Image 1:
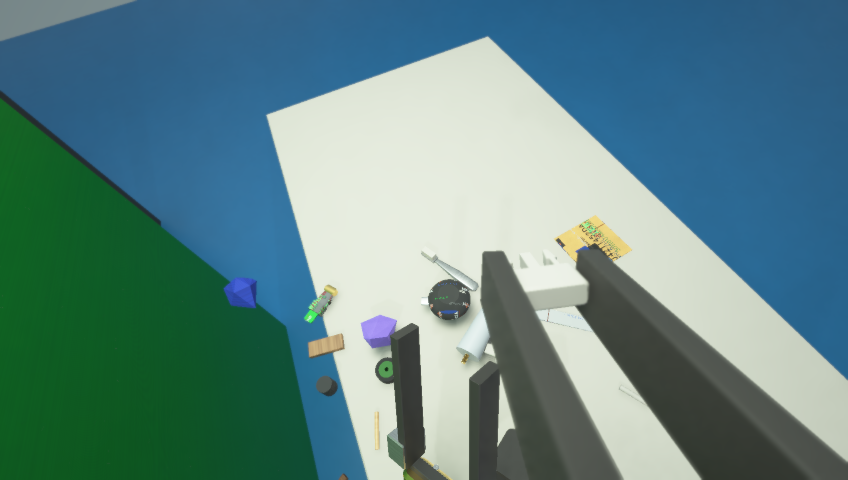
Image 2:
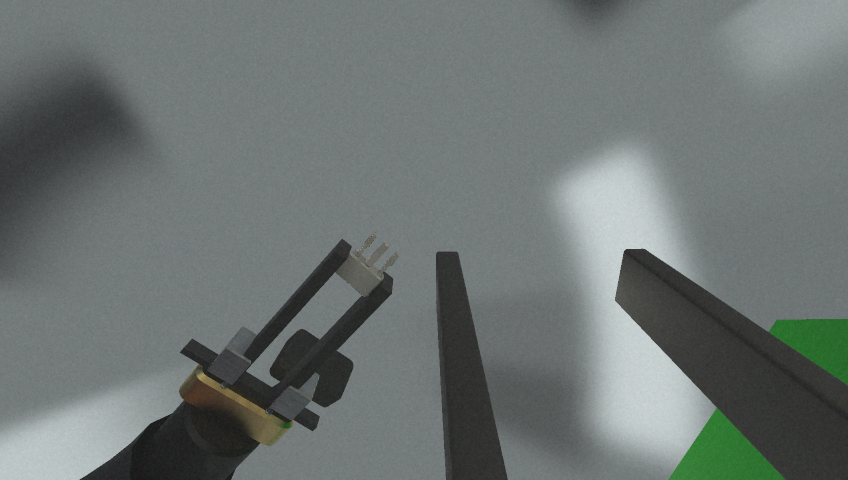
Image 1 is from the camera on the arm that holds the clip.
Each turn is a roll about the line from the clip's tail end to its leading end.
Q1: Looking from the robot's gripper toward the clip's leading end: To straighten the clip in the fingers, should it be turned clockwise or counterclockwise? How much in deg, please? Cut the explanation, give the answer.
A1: Clockwise, 8°

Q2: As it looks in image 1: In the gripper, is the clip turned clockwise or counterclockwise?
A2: Counterclockwise

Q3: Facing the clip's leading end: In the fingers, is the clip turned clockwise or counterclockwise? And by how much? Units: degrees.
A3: Clockwise, 8°

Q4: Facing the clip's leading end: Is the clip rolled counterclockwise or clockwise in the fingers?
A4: Clockwise
